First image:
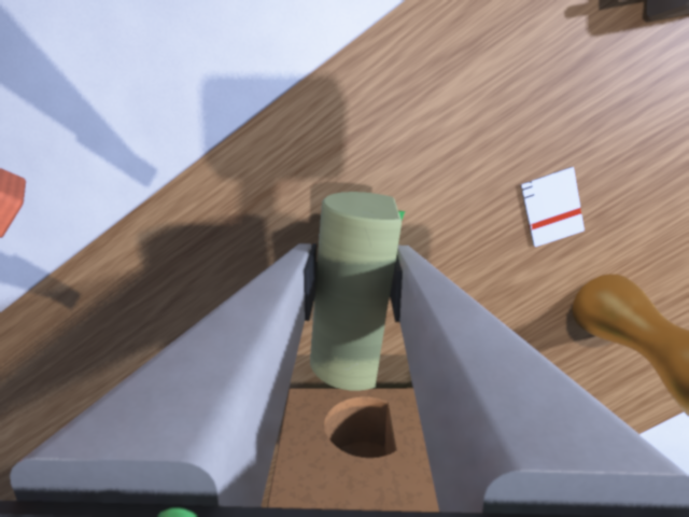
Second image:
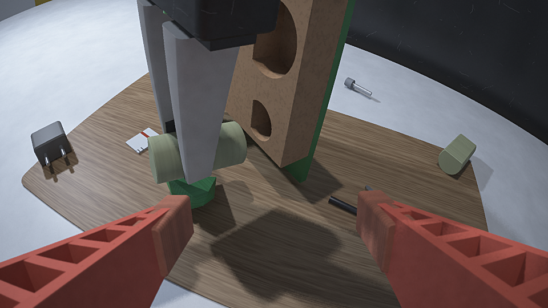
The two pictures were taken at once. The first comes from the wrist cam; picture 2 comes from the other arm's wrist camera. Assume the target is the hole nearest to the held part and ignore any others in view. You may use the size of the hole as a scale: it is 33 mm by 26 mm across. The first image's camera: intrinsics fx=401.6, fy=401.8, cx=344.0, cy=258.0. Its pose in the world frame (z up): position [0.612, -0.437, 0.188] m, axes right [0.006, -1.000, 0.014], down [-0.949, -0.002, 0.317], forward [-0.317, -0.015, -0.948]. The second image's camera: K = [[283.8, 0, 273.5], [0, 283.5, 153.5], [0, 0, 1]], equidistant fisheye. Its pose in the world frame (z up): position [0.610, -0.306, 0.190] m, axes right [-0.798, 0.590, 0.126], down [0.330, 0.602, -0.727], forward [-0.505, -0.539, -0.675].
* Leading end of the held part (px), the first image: (350, 363)
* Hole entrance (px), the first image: (367, 424)
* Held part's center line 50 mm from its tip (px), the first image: (365, 247)
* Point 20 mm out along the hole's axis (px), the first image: (368, 381)
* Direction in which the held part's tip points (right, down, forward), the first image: [-0.10, 0.91, 0.40]
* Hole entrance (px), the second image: (258, 120)
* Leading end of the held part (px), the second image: (237, 142)
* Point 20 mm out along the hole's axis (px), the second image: (236, 128)
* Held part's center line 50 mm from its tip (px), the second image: (172, 156)
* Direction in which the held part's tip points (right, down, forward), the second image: [0.83, -0.20, 0.52]
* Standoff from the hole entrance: 2.3 cm
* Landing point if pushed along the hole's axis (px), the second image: (262, 133)
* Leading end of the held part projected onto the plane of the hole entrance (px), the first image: (349, 411)

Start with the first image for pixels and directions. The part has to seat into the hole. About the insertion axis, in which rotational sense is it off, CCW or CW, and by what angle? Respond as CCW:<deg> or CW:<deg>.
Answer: CW:2

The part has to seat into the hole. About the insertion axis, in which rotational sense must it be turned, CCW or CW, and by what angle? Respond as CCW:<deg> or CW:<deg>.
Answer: CCW:2

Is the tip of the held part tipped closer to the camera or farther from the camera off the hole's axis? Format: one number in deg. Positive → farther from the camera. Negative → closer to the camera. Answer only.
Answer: 5

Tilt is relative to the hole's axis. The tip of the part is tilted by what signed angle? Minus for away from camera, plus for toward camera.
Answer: -5°

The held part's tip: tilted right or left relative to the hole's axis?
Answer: Left

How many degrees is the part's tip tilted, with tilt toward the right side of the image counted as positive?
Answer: -5°

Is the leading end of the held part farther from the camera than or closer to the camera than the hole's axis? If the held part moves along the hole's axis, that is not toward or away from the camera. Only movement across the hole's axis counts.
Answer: Farther
